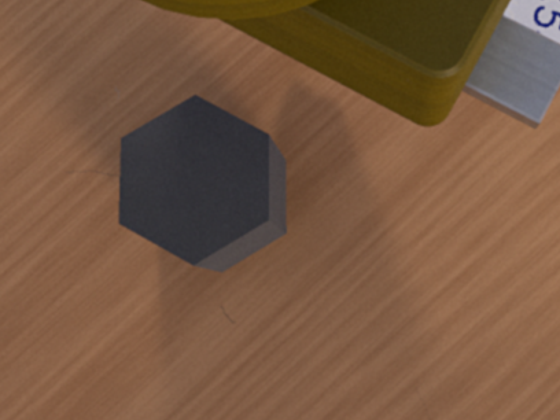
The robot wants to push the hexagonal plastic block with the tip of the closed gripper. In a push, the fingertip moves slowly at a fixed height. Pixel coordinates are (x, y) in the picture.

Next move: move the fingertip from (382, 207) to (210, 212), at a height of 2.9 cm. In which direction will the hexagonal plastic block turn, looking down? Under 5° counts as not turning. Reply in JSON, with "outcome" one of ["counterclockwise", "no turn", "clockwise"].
{"outcome": "clockwise"}
